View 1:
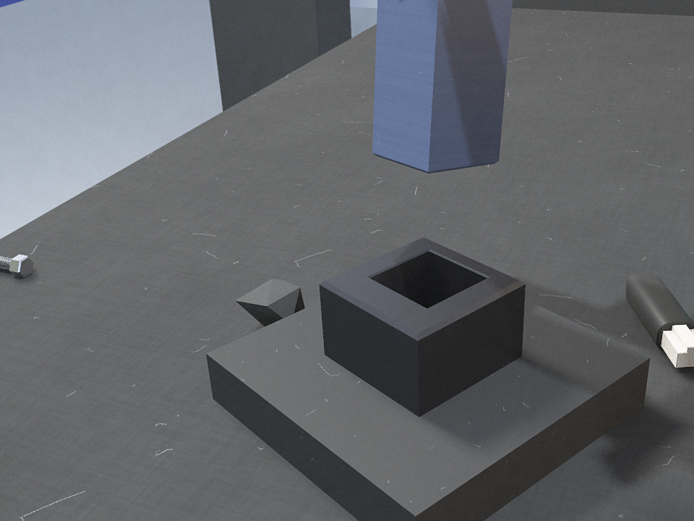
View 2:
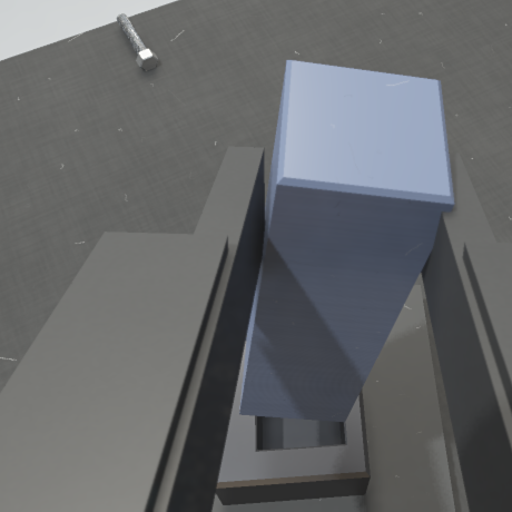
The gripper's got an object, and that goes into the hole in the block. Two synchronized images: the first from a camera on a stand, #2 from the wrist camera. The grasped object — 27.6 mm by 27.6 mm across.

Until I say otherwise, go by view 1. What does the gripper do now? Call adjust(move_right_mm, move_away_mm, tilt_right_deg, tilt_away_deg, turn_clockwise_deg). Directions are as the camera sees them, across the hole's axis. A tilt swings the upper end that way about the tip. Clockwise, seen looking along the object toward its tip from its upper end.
adjust(-2.4, 3.4, -4, -8, -5)
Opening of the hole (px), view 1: [428, 276]
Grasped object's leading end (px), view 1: [434, 159]
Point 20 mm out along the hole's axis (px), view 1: [427, 222]
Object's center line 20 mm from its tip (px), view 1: [438, 94]
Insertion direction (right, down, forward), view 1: [0.05, 0.88, 0.47]
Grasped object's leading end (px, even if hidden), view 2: [294, 369]
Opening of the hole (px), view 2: [299, 402]
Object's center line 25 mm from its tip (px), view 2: [307, 328]
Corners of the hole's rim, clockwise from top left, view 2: [256, 364], [338, 359], [345, 443], [257, 449]
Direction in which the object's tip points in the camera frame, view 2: [-0.17, 0.60, 0.78]
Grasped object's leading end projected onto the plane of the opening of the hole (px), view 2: [298, 415]
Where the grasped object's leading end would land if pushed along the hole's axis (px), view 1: [435, 281]

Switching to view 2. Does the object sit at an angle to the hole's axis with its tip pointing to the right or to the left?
Left

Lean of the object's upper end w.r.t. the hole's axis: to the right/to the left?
Right

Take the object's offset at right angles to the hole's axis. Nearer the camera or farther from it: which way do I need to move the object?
Farther from it.
